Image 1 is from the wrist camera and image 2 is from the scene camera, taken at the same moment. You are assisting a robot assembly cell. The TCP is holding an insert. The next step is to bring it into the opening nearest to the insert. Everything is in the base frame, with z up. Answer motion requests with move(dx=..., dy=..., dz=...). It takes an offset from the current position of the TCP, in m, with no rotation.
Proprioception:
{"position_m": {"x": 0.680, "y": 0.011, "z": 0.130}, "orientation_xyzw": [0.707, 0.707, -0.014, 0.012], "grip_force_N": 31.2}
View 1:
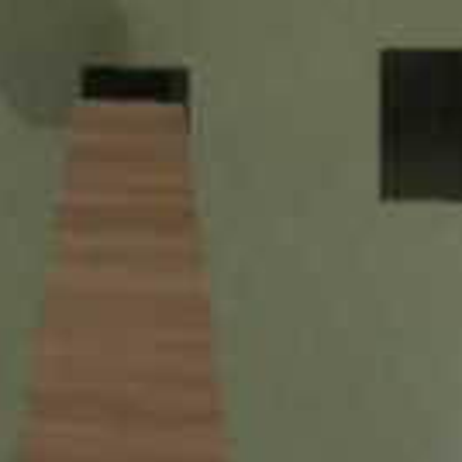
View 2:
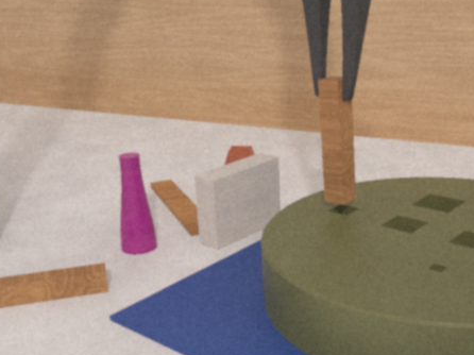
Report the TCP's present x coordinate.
0.680
